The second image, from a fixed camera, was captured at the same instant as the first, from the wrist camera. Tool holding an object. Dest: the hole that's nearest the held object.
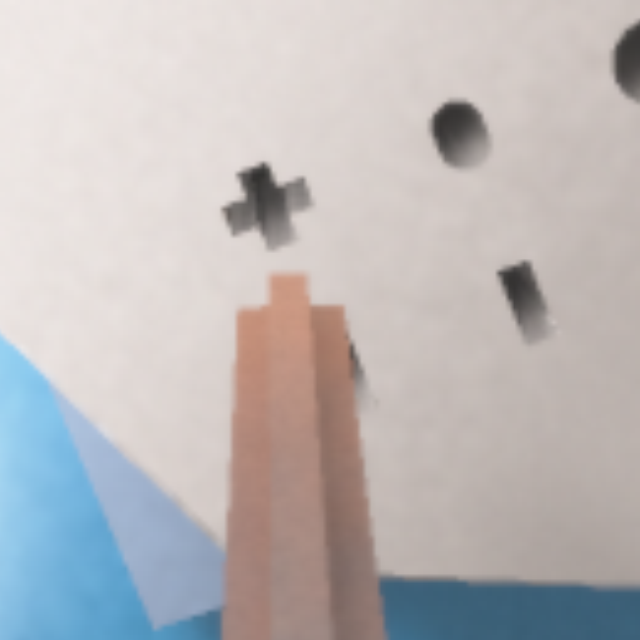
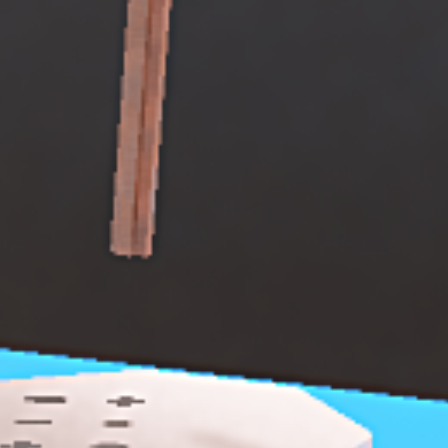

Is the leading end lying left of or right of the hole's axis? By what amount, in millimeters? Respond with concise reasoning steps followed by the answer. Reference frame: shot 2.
Leading end at [130, 253], hole at [125, 401]
Gap along the axis ≈ 30.1 mm
Pushed straight in, it lands at [131, 400]
Its miss has a component of 6.3 px right
Scale that way ≈ 4.95 px/mm
Offset = 6.3 / 4.95 = 1.3 mm
So: 1.3 mm right
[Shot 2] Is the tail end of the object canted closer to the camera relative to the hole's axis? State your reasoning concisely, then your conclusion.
If it were straight, the object would be seen about 80° from end-on
It's seen about 83° from end-on
Its tail end leans 83 - 80 = 3° farther from the camera, so its leading end points closer to the camera
So: no
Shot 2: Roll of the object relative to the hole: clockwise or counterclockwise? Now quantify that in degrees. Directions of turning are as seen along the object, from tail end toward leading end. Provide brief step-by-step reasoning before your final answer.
Across its leading end, its midline runs from [113, 251] to [148, 255]
Matched to the hole, that would run from [111, 251] to [149, 255]
So it's rolled about 18° clockwise
So: 18 degrees clockwise
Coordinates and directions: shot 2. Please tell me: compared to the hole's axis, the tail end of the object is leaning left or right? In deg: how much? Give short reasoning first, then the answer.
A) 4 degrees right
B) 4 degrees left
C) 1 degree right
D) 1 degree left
Leading end at [130, 253]
30 mm back along its center line: [142, 100]
If it were straight, that would be at [130, 100]
The difference has a component of 12.0 px right
At about 5.16 px/mm, that's 12.0 / 5.16 = 2.3 mm
Its tail end leans asin(2.3 / 30) = 4° that way, so its leading end points left
So: A
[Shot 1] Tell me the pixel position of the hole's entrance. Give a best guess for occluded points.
[268, 207]
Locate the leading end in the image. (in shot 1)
[291, 323]
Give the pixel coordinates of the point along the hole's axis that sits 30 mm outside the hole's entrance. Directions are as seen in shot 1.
[301, 337]
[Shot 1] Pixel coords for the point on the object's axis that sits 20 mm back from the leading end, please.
[295, 430]
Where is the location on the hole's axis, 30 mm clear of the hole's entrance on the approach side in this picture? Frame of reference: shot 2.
[124, 254]
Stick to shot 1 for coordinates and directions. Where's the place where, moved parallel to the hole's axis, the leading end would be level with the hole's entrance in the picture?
[260, 195]
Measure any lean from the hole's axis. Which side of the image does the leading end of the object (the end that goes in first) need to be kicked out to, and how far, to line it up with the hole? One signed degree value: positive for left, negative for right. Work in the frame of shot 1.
4°
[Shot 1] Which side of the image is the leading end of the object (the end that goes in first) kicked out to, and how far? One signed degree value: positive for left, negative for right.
-4°
